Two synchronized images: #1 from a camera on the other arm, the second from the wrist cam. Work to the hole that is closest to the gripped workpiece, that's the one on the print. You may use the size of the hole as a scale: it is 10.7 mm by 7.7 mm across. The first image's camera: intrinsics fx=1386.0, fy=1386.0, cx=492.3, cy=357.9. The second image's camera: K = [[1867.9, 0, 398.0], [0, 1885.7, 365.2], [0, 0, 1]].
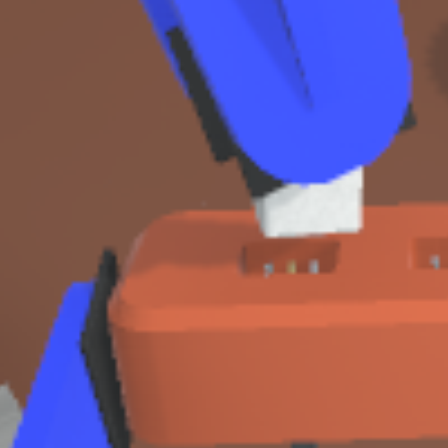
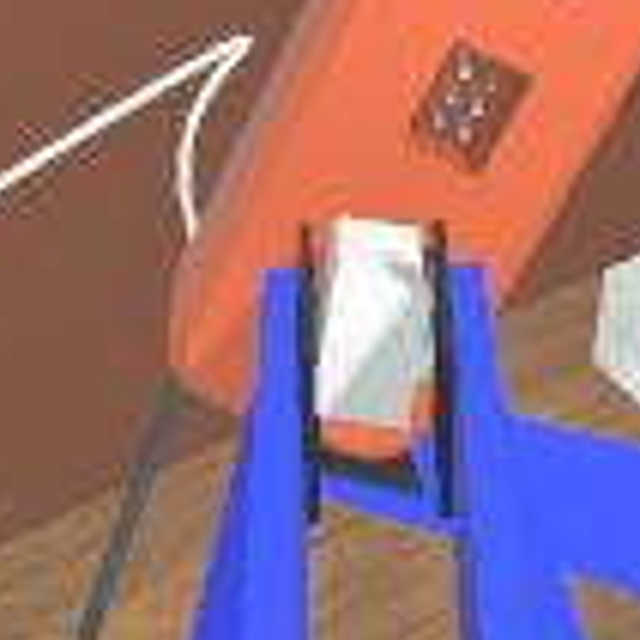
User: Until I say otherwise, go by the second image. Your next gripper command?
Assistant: Swing the gripped workpiece's rear end 5 degrees farther from the camera, pivoting on its tip. Roll it 16 degrees clockwise, as seen from its rear end. Move the gripped workpiece 3 mm farther from the camera. Then guide it straight in.
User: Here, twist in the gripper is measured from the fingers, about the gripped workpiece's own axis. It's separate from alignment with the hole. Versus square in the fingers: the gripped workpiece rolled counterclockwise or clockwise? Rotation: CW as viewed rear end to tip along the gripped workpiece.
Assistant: clockwise
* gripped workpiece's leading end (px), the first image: [307, 222]
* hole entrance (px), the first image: [288, 257]
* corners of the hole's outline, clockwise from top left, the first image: [243, 242], [340, 239], [335, 272], [234, 275]
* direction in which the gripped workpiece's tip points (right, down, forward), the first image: [-0.06, 0.87, 0.48]
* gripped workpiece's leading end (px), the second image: [367, 276]
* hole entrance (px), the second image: [370, 284]
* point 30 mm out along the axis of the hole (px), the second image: [378, 470]
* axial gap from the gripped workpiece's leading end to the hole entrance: 3 mm
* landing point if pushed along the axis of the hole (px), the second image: [366, 258]
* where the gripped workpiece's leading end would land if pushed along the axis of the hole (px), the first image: [310, 250]
